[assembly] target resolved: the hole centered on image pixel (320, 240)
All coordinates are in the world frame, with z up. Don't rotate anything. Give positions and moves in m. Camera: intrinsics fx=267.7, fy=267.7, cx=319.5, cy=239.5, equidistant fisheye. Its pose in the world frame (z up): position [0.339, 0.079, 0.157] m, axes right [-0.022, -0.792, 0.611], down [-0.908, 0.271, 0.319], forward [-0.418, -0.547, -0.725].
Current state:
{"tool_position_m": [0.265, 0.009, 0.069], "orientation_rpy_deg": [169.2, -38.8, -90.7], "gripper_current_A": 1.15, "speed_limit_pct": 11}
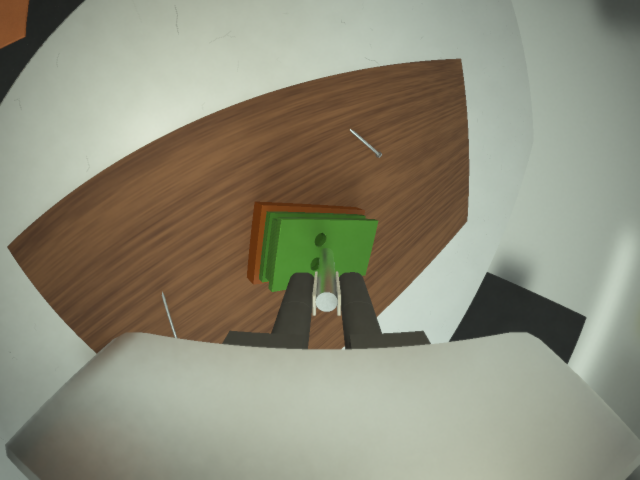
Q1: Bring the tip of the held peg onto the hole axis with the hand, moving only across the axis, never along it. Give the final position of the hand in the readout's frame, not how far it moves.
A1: [0.274, 0.010, 0.069]

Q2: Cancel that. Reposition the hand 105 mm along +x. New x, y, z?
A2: [0.370, 0.009, 0.069]
